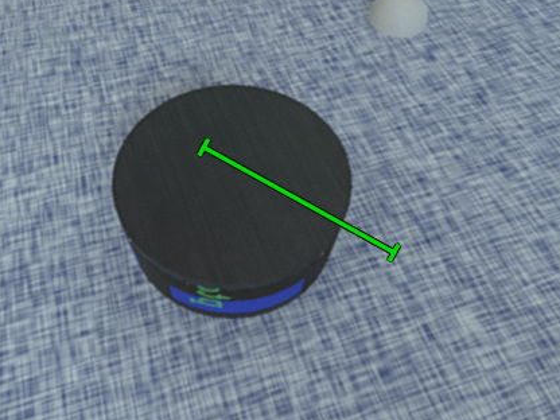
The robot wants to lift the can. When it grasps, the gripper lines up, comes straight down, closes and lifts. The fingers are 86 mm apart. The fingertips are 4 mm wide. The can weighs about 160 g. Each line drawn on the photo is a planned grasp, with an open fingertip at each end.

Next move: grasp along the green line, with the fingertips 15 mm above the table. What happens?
A finger hits the can on the way in.
